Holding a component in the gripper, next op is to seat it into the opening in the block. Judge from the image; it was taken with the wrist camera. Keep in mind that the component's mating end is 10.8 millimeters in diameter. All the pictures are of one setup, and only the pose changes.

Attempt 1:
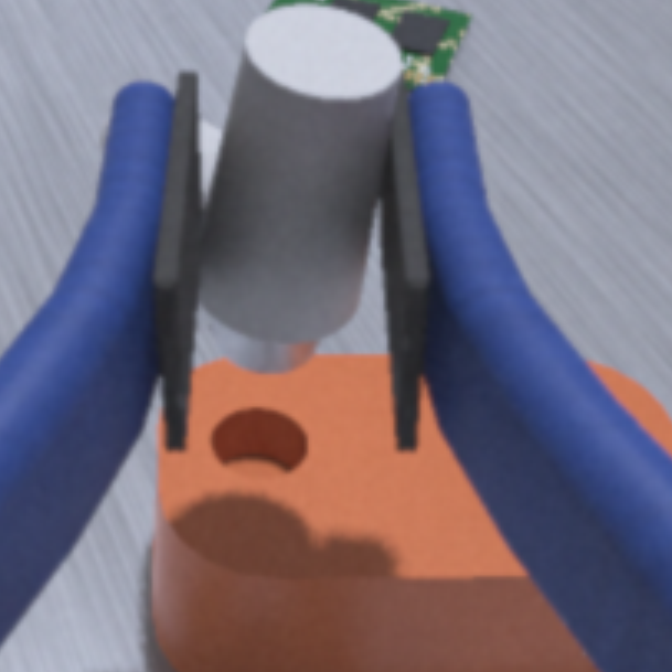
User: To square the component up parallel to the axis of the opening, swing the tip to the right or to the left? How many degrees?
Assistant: Right, 4°

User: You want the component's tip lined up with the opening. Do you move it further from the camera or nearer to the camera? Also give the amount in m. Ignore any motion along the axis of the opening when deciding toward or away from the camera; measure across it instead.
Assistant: Further, 0.010 m

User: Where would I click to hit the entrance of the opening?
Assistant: (259, 442)

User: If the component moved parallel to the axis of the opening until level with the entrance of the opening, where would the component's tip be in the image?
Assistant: (248, 506)

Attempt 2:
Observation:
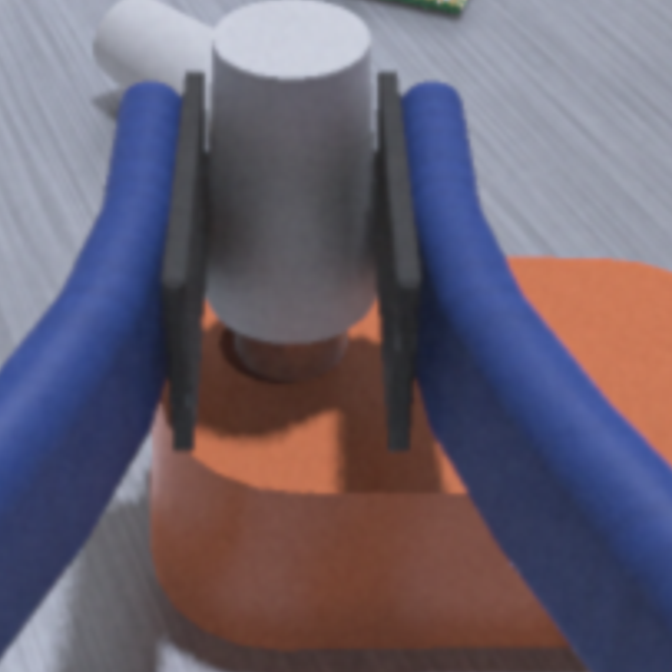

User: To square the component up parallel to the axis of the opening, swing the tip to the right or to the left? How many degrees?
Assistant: Left, 5°

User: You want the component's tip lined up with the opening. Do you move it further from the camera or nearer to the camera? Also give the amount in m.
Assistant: 0.000 m

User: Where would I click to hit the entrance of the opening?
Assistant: (275, 345)

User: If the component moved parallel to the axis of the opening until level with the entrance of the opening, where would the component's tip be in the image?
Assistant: (290, 350)

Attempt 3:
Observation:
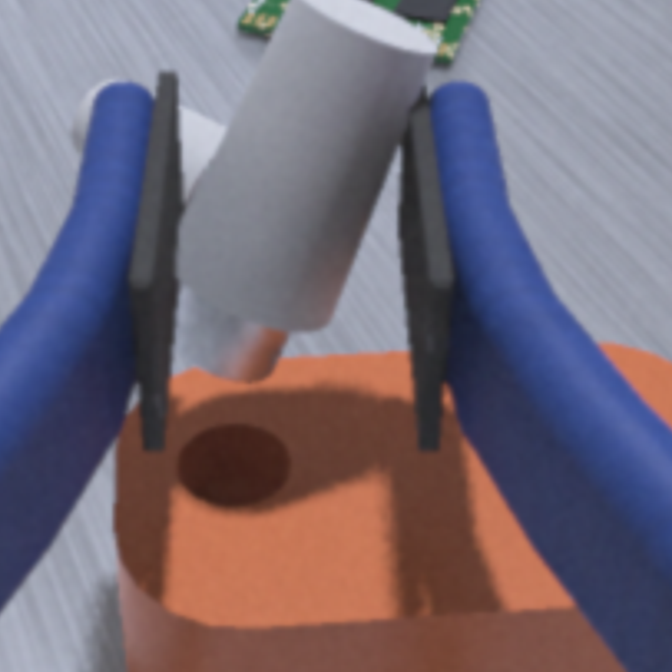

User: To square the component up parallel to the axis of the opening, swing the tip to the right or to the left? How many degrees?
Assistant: Right, 23°

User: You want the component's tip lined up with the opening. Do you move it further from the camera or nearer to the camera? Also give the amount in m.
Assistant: Nearer, 0.003 m

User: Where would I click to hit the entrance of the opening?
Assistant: (233, 464)

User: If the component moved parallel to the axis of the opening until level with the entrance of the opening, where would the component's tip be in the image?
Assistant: (222, 441)

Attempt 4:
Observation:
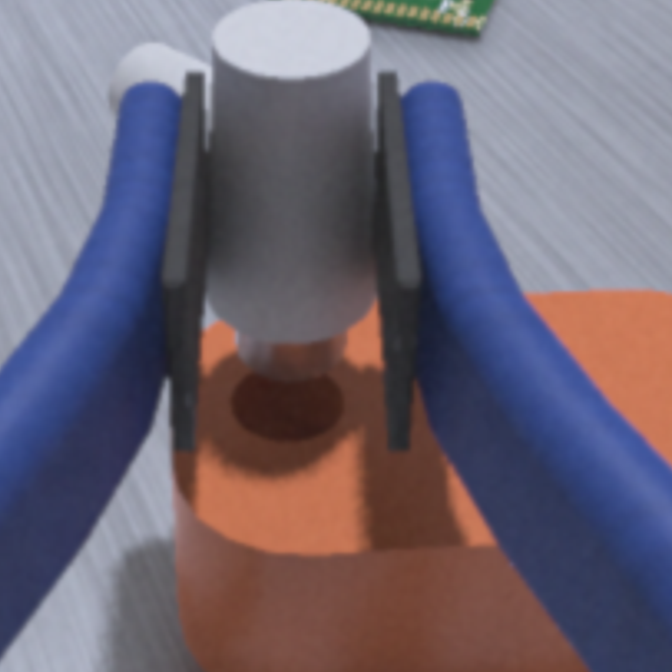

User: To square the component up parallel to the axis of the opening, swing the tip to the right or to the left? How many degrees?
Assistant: 0°

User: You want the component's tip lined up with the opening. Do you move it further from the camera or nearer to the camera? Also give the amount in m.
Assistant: Nearer, 0.003 m

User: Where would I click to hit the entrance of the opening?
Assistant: (287, 401)

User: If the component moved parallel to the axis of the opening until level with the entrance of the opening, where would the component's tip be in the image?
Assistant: (290, 379)
